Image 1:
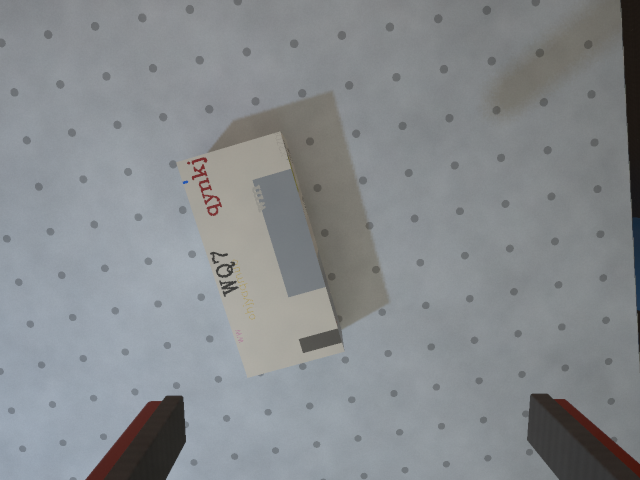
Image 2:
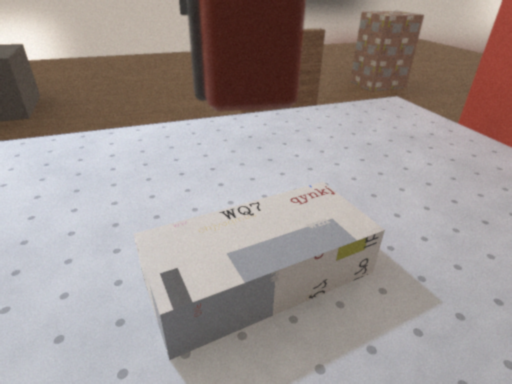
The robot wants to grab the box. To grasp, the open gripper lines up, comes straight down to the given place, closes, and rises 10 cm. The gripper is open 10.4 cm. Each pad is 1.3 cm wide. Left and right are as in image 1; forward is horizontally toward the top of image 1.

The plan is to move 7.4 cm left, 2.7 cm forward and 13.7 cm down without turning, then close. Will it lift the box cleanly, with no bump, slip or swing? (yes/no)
no

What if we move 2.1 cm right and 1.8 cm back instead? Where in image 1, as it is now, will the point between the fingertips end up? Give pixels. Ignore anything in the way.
[421, 471]
